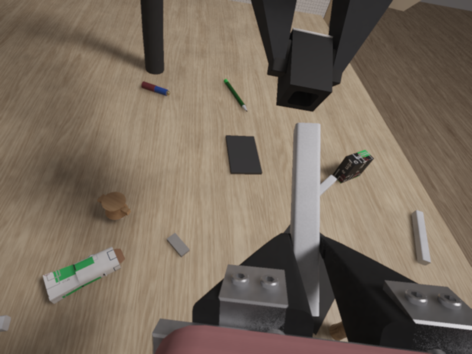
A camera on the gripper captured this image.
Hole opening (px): (302, 99)
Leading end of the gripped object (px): (306, 128)
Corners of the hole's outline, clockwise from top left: (295, 90), (320, 94), (309, 107), (285, 103)
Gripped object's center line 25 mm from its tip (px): (305, 171)
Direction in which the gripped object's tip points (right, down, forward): [0.08, -0.97, 0.25]
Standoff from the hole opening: 19.8 mm
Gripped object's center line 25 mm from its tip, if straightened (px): (305, 171)

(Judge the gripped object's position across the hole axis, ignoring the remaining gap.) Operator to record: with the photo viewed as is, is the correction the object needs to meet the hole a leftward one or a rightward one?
Leftward

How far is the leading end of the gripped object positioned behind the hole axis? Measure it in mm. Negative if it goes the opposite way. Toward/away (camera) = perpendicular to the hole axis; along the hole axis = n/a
-3.0

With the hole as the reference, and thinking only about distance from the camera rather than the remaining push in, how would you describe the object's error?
Closer to the camera than the target

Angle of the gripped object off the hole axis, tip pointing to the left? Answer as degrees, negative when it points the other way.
1

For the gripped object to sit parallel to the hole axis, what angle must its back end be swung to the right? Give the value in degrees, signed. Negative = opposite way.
-1

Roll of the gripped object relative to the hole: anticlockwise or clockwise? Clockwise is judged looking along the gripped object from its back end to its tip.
Anticlockwise

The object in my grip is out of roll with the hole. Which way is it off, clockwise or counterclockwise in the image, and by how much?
Counterclockwise, by 15°.
